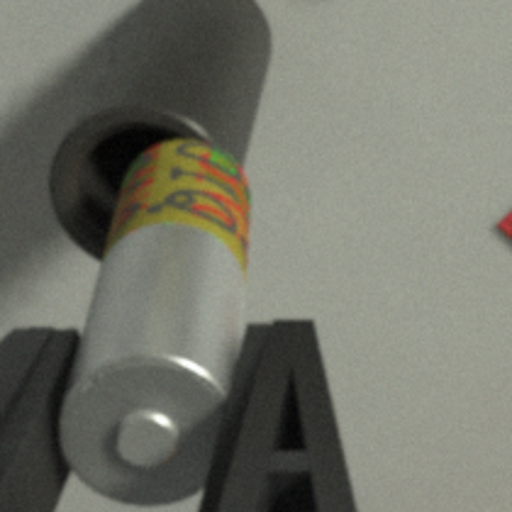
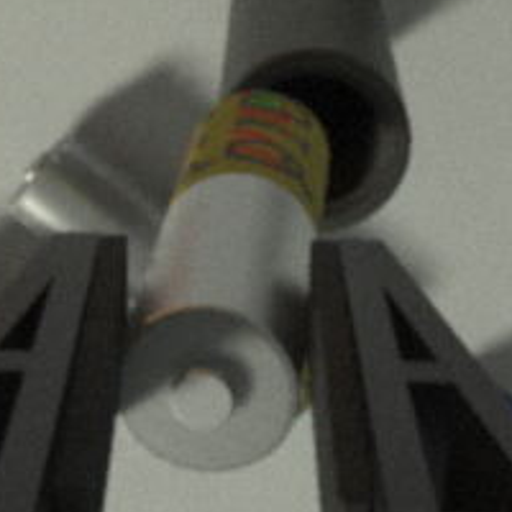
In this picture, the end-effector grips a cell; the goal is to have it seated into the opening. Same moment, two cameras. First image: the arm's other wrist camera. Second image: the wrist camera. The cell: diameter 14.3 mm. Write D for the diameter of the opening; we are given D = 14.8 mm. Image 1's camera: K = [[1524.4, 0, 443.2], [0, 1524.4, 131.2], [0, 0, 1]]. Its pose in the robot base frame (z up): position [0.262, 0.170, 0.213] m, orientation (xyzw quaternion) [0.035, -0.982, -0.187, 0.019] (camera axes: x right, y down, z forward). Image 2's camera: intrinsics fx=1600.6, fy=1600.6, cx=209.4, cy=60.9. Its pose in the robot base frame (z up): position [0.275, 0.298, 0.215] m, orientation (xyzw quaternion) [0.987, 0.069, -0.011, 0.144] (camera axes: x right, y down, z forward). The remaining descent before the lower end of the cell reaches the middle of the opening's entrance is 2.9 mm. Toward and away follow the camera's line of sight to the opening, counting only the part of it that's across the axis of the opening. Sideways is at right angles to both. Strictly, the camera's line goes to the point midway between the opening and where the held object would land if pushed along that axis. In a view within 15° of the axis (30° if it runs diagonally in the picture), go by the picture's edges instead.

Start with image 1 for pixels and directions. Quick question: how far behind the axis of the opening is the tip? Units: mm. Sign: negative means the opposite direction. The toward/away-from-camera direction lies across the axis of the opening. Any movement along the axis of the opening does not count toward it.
-3
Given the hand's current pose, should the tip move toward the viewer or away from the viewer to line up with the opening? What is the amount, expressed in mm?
3 mm away
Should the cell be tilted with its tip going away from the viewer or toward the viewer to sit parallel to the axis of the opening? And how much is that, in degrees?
3° toward
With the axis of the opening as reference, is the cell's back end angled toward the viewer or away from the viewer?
toward
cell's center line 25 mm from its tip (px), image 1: (170, 297)
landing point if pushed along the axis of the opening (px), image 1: (190, 188)
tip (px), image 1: (186, 198)
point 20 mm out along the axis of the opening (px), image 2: (316, 214)
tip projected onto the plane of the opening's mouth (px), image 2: (260, 145)
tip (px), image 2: (260, 154)
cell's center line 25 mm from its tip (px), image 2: (237, 253)
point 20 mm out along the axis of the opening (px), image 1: (110, 272)
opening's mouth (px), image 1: (141, 192)
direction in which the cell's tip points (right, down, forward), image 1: [-0.09, -0.34, 0.94]
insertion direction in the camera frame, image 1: [-0.02, -0.37, 0.93]
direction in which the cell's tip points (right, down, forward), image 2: [0.11, -0.30, 0.95]
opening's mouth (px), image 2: (312, 143)
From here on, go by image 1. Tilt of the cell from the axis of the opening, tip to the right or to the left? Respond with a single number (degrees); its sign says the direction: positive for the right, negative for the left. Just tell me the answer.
-3
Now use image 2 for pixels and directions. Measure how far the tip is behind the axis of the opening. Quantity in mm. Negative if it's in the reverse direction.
0
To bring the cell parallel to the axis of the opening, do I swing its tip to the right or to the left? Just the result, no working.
left
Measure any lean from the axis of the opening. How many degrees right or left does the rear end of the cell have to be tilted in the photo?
4° right.
